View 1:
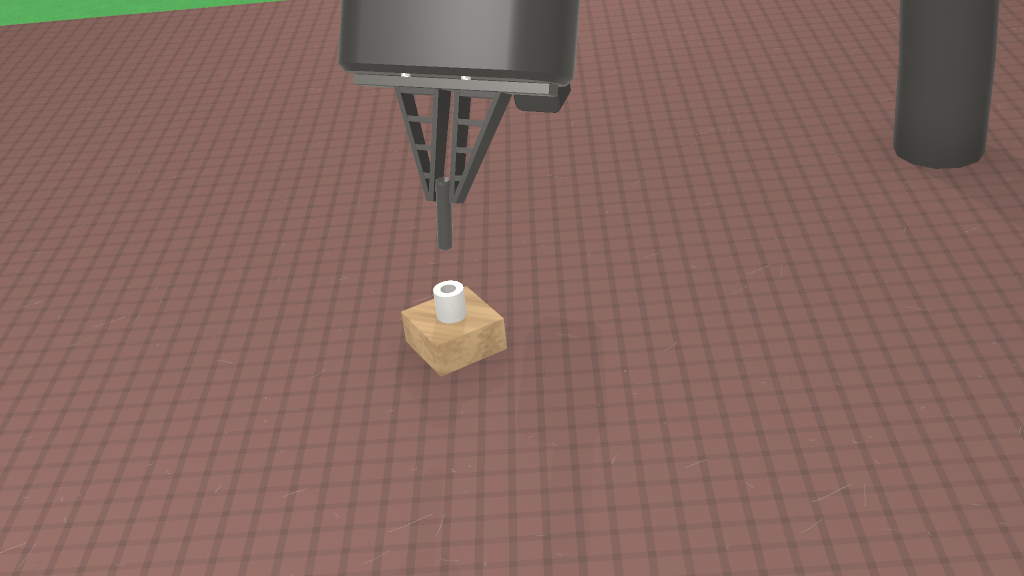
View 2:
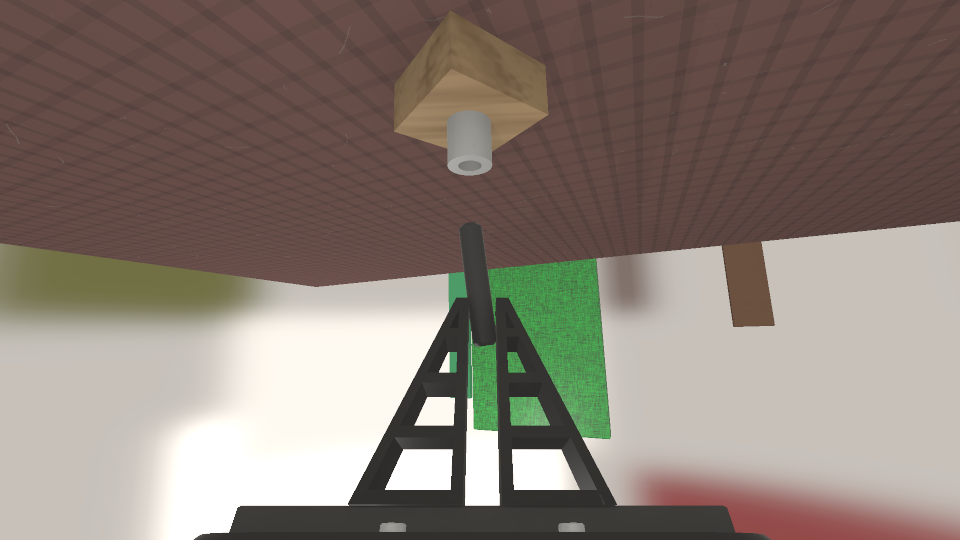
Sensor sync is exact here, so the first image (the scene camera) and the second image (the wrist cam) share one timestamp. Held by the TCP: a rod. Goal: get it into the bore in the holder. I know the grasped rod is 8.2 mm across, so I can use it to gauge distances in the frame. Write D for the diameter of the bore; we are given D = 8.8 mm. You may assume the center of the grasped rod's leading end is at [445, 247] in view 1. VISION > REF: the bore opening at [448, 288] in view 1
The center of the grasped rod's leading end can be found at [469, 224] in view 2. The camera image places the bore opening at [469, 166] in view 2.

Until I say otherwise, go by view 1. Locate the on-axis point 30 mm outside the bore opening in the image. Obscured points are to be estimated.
[441, 241]

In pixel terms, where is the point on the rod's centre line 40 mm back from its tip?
[443, 183]

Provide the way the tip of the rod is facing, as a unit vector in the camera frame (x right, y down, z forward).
[-0.01, 0.82, 0.57]

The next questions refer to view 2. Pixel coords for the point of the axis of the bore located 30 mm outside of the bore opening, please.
[471, 244]

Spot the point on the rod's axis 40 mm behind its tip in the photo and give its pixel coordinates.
[484, 339]

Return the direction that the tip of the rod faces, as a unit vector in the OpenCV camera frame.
[-0.13, -0.98, 0.17]

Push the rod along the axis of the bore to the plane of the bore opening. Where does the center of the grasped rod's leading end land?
[468, 161]

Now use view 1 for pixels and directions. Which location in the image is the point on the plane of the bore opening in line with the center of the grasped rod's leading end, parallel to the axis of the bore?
[450, 285]

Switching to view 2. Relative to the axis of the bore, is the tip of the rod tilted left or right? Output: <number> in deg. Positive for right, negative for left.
-5.7

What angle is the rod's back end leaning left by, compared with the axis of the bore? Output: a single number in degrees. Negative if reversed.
-5.7

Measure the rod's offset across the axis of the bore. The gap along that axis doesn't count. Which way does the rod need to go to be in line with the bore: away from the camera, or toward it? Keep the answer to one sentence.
It needs to go away from the camera.

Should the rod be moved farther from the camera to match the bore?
Yes

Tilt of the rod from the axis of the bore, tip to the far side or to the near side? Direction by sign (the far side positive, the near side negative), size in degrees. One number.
0.3

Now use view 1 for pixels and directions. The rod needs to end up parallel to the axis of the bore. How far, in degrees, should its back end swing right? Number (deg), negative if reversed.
-5.1

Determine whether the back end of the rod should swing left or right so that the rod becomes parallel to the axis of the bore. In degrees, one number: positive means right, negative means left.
-5.1

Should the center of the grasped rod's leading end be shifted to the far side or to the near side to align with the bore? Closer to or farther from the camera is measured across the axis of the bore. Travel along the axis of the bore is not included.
near side
